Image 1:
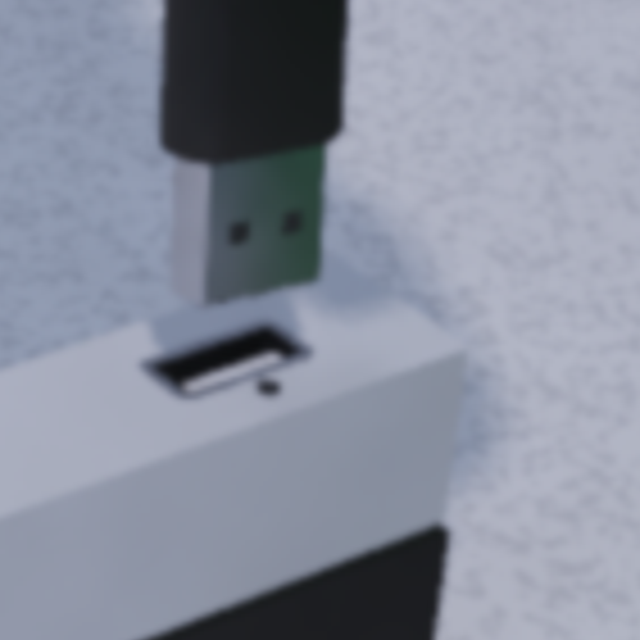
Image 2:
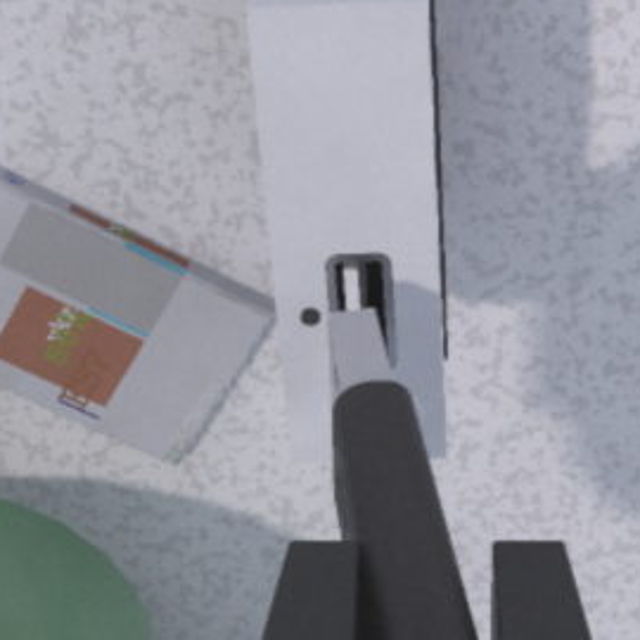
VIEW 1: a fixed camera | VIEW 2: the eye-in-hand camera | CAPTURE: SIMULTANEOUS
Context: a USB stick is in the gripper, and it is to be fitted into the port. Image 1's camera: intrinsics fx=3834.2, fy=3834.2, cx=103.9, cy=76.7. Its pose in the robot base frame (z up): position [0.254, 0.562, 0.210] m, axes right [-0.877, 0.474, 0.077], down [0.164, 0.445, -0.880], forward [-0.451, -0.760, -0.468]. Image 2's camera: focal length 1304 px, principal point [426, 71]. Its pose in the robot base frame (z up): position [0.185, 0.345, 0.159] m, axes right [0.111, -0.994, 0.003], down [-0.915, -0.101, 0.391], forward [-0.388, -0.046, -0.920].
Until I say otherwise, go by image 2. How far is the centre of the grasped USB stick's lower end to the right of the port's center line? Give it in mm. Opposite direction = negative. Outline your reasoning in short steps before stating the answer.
Leading end at [352, 358], port at [361, 314]
Gap along the axis ≈ 6.9 mm
Pushed straight in, it lands at [355, 318]
Its miss has a component of 5.9 px left
Scale that way ≈ 9.93 px/mm
Offset = 5.9 / 9.93 = 0.6 mm
Answer: -0.6

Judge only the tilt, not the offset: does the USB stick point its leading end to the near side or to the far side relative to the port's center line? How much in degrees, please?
3 deg to the near side

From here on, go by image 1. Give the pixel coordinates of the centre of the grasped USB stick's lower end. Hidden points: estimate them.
[245, 288]

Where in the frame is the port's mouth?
[227, 359]

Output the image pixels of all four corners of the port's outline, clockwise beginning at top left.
[148, 366], [267, 325], [304, 352], [185, 394]

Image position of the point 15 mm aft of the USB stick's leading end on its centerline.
[252, 106]

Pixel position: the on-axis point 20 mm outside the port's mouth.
[250, 141]

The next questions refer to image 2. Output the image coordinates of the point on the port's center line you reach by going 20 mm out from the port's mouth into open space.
[352, 443]

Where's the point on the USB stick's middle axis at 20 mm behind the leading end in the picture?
[387, 514]

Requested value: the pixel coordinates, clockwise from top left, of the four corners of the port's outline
[334, 262], [382, 260], [388, 363], [342, 365]

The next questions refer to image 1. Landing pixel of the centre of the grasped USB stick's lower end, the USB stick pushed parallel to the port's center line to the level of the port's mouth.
[237, 361]

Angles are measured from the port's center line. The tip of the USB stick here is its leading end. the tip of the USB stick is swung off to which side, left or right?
right

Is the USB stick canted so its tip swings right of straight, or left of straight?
Right
